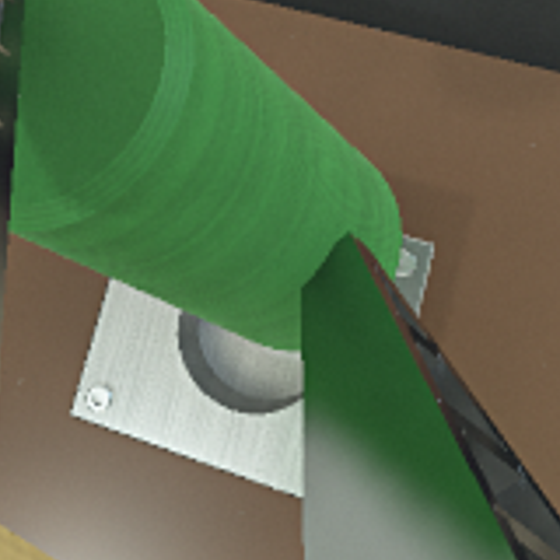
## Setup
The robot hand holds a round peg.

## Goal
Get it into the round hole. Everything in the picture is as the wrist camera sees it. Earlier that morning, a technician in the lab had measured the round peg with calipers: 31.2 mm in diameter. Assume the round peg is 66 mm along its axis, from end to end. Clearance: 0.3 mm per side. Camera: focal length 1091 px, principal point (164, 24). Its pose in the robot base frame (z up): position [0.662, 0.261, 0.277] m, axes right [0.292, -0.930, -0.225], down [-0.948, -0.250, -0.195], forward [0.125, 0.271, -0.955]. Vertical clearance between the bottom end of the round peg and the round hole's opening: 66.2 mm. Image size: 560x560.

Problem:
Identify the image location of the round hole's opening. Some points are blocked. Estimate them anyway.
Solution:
(252, 333)
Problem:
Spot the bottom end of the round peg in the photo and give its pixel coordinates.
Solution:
(303, 245)
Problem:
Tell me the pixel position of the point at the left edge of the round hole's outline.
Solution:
(177, 331)
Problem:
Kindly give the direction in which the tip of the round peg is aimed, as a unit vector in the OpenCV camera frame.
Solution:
[0.48, 0.41, 0.77]
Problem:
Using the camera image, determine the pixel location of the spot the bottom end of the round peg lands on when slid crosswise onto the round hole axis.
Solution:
(186, 367)
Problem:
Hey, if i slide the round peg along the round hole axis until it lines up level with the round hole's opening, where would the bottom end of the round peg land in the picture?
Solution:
(336, 245)
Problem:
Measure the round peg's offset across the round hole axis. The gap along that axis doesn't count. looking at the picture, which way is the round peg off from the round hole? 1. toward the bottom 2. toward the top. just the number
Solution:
2
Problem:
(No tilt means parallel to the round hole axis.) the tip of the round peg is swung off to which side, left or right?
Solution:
right
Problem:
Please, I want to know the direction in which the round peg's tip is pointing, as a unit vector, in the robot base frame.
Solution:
[-0.16, -0.34, -0.93]
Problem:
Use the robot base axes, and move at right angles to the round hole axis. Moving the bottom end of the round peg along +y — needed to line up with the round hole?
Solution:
Yes
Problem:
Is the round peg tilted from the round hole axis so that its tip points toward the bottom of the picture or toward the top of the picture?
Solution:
Down
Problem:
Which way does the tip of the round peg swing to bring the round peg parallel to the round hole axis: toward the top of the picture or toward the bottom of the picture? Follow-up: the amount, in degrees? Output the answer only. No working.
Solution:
15° up
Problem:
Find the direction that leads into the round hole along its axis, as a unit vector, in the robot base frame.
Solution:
[0.00, 0.00, -1.00]
